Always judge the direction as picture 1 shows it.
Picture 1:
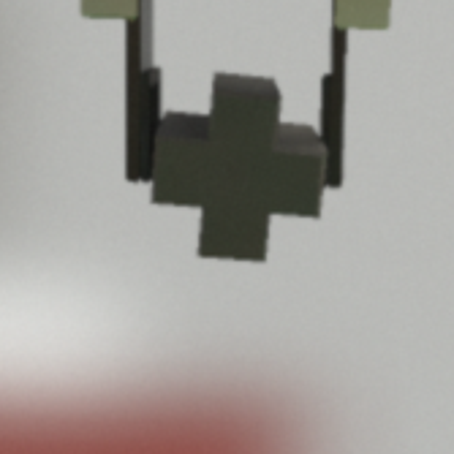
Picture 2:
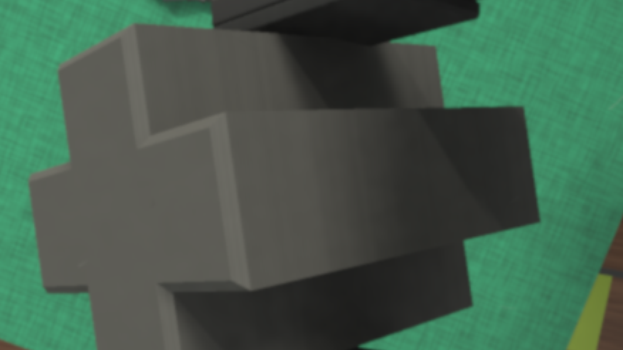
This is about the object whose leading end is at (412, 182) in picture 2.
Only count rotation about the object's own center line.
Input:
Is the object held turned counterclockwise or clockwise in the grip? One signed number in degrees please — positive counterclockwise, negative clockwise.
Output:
-4
